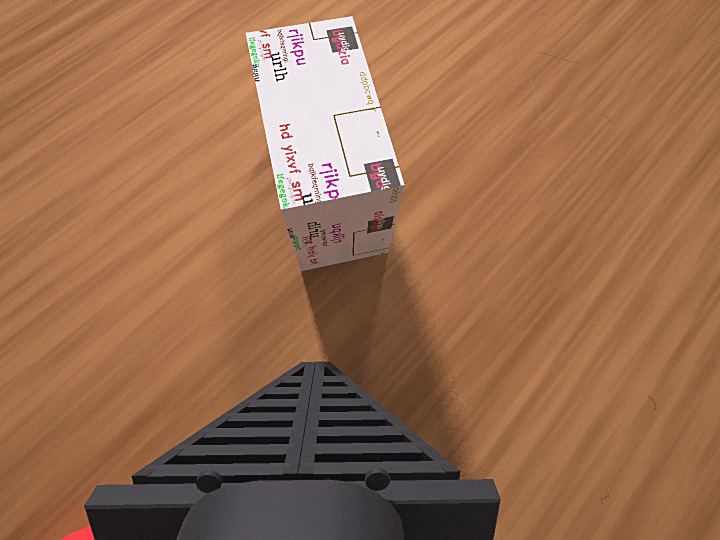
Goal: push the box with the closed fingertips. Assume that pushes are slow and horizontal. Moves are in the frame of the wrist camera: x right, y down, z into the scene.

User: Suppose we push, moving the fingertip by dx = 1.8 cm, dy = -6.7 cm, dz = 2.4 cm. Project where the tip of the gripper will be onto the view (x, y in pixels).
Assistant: (368, 185)

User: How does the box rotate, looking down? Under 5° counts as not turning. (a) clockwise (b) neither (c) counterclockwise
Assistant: c

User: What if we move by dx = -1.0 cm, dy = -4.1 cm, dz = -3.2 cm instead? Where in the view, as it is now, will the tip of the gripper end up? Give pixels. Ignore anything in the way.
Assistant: (265, 241)
